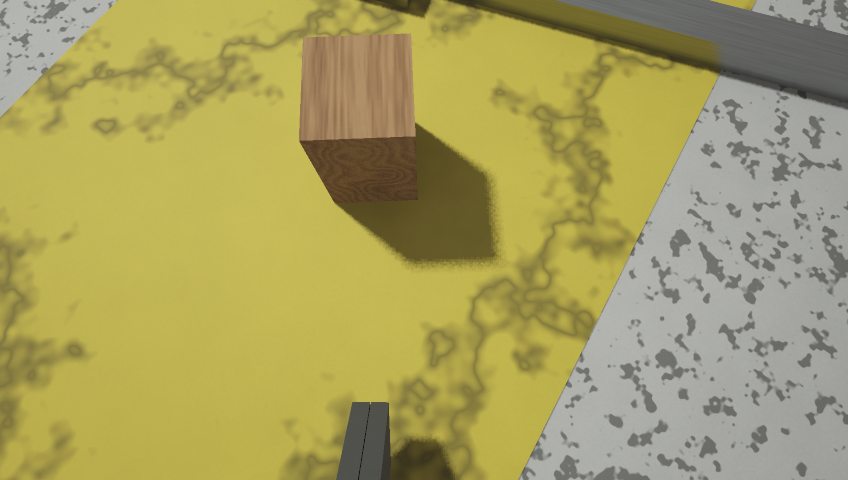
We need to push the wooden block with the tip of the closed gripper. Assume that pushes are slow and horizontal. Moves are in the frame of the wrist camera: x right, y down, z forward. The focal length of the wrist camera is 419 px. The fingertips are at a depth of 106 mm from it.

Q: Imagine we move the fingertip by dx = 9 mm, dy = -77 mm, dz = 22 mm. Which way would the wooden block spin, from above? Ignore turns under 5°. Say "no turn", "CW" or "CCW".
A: CCW

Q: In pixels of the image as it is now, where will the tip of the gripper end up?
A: [411, 144]
